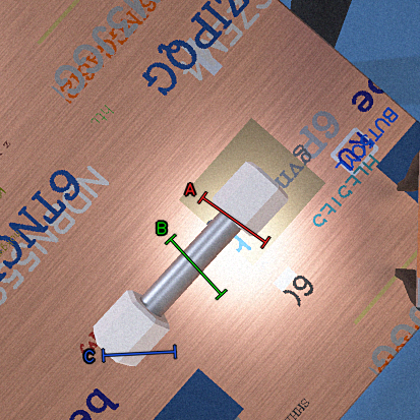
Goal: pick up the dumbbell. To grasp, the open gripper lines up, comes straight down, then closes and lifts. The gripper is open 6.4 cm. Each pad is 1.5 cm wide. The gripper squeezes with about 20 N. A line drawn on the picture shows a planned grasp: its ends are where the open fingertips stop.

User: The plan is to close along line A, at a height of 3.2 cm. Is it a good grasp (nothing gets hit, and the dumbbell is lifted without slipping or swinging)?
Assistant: No.
